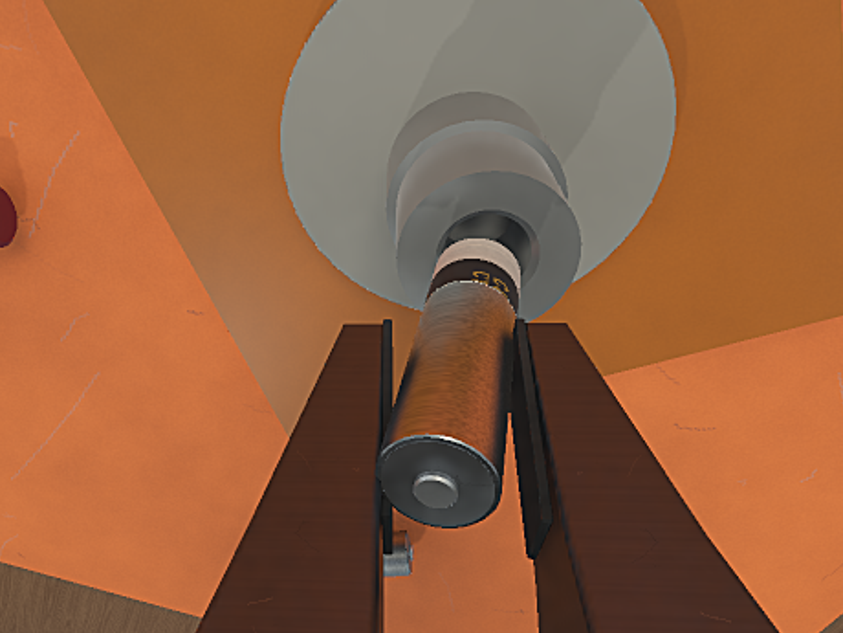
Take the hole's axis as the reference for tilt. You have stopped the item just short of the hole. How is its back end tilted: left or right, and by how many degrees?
Left, 10°

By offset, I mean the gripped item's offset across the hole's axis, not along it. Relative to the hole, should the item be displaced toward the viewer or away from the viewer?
Toward the viewer

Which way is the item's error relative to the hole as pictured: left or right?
Left

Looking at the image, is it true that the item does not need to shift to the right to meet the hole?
No
